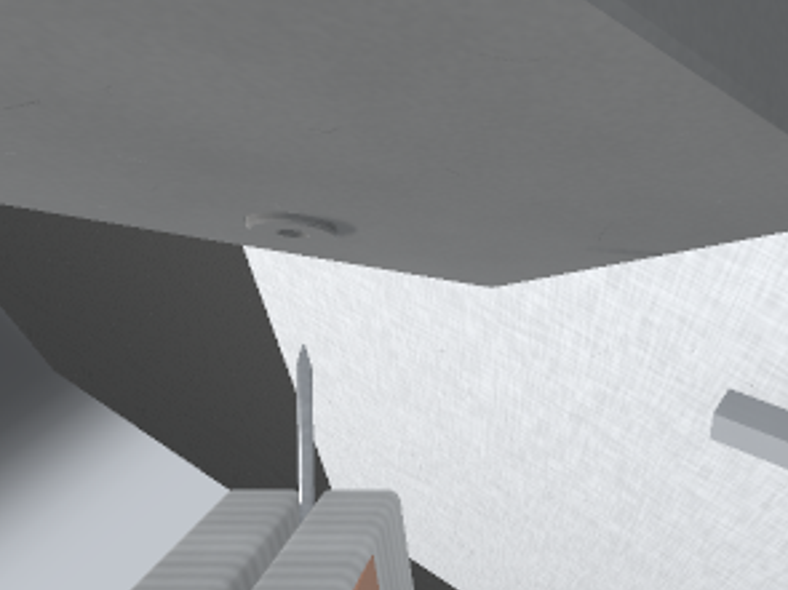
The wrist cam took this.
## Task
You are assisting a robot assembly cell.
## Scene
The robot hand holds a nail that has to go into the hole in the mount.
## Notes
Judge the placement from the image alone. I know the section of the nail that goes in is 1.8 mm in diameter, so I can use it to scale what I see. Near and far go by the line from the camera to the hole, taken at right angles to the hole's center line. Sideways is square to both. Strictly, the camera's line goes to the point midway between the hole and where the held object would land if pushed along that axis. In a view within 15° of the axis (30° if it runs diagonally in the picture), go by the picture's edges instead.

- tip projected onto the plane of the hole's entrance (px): (301, 233)
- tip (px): (303, 344)
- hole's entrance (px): (292, 233)
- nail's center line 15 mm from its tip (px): (306, 465)
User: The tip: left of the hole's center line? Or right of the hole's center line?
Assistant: right
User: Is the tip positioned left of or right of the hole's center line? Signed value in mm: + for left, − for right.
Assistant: -0.9
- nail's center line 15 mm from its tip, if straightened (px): (306, 465)
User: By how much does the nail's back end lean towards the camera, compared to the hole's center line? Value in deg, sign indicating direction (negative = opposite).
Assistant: 0
